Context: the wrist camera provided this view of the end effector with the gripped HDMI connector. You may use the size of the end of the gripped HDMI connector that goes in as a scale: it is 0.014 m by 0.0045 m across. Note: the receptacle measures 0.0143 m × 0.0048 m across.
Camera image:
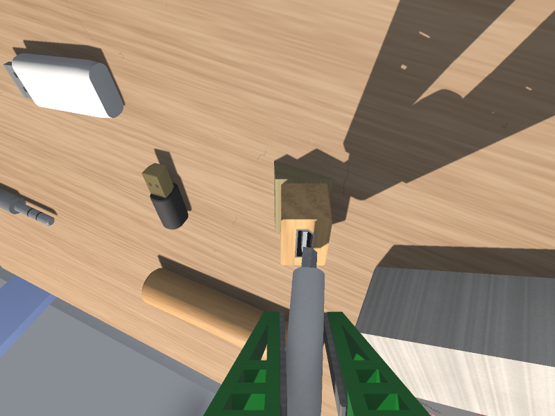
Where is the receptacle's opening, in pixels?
[304, 244]
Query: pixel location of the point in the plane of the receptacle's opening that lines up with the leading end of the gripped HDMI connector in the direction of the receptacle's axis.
[307, 243]
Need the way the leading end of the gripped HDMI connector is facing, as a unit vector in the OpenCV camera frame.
[0.10, -0.74, 0.66]
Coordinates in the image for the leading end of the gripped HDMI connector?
[308, 260]
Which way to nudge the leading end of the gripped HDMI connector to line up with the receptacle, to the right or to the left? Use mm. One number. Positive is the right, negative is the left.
-1.1
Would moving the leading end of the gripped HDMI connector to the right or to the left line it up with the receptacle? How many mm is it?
left, 1.1 mm
